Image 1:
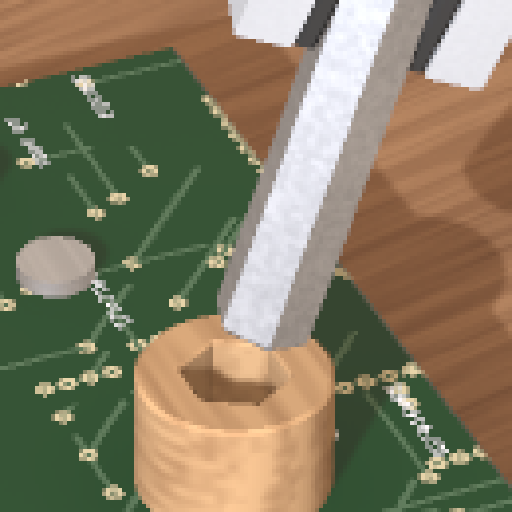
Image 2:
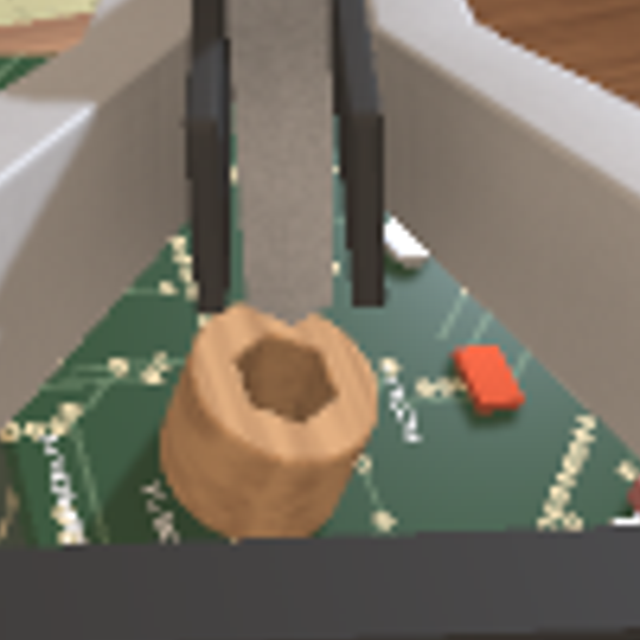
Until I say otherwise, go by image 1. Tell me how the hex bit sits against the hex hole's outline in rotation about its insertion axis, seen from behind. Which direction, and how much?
Clockwise, 17 degrees
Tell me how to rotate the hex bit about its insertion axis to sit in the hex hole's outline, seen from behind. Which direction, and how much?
Counterclockwise, 17 degrees
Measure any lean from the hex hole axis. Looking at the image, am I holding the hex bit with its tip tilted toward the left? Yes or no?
Yes
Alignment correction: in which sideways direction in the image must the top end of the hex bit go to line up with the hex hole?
Left
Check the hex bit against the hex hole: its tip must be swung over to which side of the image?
Right
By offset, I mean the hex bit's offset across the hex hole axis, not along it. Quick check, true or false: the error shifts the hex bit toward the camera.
True
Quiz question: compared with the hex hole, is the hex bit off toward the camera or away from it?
Toward it
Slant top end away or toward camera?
toward
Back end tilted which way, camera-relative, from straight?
Away from the camera.
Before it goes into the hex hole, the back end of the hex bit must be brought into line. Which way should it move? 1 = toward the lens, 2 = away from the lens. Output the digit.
1
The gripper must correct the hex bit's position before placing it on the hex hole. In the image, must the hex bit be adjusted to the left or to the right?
To the left
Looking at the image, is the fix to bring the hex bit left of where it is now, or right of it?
The fix is to bring it left.
